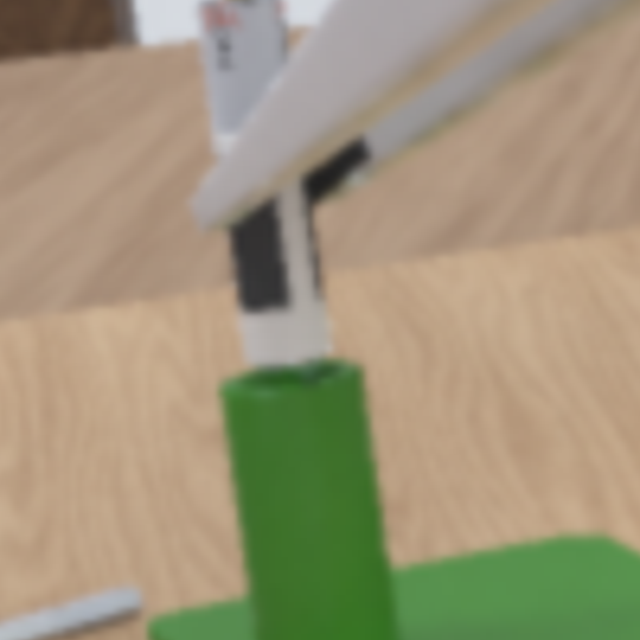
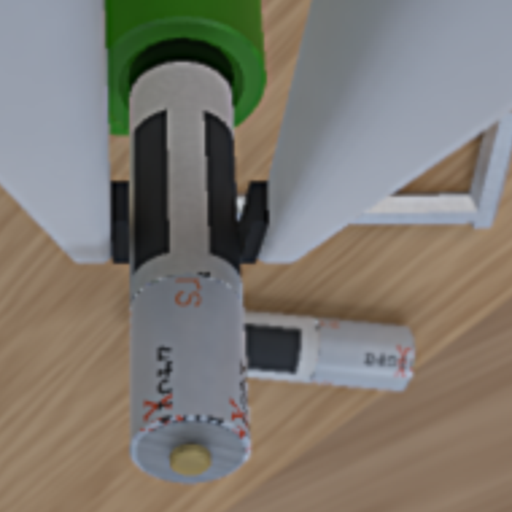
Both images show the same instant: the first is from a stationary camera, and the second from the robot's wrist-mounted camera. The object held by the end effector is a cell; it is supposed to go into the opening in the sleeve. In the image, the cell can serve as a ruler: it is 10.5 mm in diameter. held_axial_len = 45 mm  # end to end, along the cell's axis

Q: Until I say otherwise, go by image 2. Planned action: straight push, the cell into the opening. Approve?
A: Yes. It's lined up and straight, so push it straight in.

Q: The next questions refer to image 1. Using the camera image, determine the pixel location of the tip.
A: [289, 358]

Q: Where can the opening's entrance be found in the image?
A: [290, 374]

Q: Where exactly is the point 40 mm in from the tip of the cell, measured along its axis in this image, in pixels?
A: [243, 30]

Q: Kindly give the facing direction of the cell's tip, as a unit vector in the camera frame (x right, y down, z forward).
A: [0.14, 0.97, 0.18]

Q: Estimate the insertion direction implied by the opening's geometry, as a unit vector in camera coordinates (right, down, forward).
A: [0.14, 0.97, 0.18]

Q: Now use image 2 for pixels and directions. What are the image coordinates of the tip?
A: [180, 98]

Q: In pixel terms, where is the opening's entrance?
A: [181, 85]

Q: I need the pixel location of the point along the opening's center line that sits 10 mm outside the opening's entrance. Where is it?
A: [183, 154]

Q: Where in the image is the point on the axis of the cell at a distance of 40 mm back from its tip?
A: [189, 415]

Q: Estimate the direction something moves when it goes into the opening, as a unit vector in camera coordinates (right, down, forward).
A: [0.00, -0.81, 0.59]

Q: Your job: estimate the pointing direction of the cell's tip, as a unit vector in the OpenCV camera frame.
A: [0.00, -0.81, 0.59]

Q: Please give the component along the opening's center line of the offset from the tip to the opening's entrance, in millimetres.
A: 2.0 mm

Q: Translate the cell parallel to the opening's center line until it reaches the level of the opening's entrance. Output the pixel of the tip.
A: [180, 84]

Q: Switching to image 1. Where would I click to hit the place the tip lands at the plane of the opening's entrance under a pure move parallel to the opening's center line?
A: [291, 374]

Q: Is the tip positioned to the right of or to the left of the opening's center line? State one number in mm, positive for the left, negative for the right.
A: -0.1
